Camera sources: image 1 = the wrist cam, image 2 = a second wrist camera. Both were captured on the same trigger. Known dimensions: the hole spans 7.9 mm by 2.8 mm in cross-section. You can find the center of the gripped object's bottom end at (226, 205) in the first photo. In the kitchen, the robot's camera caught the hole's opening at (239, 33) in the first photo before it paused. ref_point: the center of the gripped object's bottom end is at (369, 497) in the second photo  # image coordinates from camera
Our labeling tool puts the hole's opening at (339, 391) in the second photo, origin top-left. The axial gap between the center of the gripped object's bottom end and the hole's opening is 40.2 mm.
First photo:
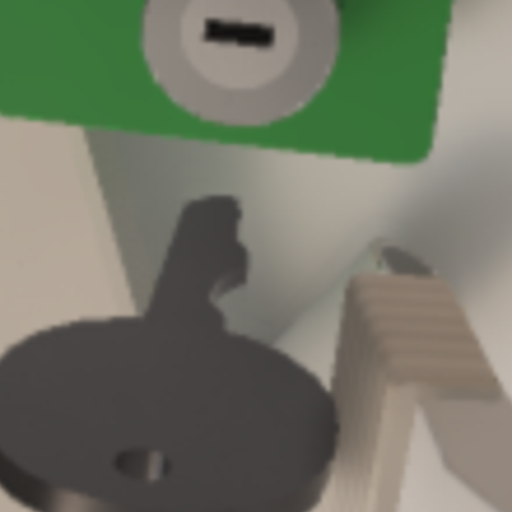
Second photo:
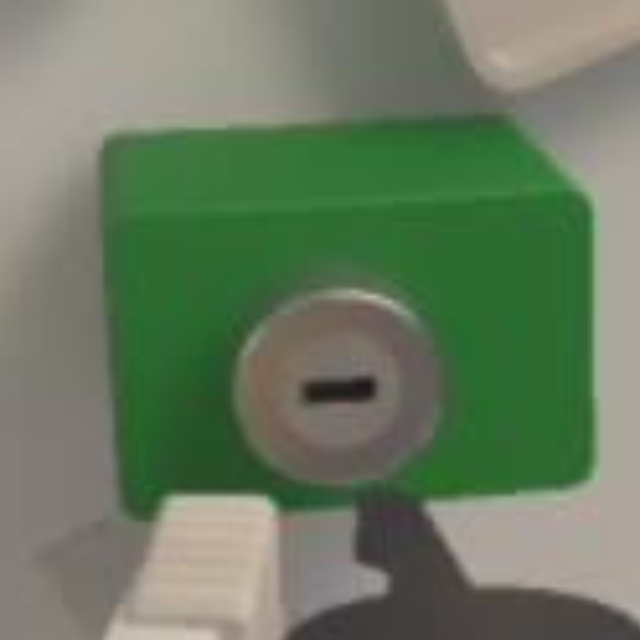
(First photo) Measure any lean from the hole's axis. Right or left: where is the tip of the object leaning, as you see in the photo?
right

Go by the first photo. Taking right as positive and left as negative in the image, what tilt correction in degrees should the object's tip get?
-2°

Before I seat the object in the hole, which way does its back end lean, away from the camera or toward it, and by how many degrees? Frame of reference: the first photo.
Away from the camera, by 3 degrees.

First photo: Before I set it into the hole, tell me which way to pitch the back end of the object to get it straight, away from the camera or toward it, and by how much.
Toward the camera by 3°

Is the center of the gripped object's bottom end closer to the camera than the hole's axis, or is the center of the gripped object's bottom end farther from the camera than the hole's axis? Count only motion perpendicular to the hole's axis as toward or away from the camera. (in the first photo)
Farther
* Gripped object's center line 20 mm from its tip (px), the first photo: (195, 305)
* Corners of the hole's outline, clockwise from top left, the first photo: (205, 17), (275, 25), (272, 49), (202, 41)
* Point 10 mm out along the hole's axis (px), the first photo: (232, 60)
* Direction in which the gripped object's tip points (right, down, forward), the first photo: [0.21, -0.39, 0.89]
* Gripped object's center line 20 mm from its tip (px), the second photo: (415, 579)
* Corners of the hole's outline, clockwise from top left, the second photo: (301, 381), (376, 376), (377, 400), (302, 405)
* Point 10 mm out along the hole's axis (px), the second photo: (351, 422)
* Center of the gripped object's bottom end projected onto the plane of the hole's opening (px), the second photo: (317, 356)
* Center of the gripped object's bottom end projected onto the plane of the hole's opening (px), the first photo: (254, 70)

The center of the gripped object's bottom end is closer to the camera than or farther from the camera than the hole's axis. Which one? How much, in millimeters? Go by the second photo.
5 mm closer

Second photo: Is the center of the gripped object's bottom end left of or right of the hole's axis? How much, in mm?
1 mm left
